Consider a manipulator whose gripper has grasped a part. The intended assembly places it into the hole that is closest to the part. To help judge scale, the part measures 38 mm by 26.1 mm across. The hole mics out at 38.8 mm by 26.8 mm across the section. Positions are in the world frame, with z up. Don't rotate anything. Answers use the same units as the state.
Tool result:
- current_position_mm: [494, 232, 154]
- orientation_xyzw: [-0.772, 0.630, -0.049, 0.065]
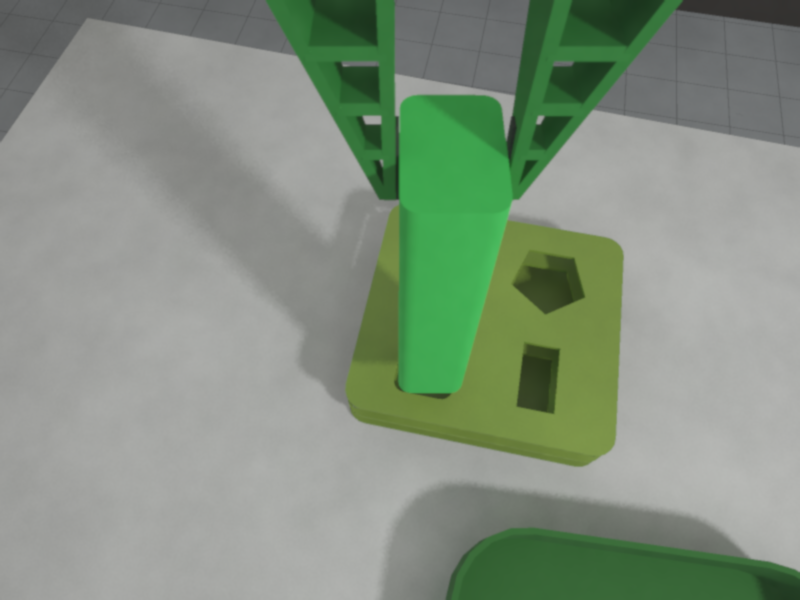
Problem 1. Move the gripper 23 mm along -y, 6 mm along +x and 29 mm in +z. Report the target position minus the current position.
[6, -23, 29]
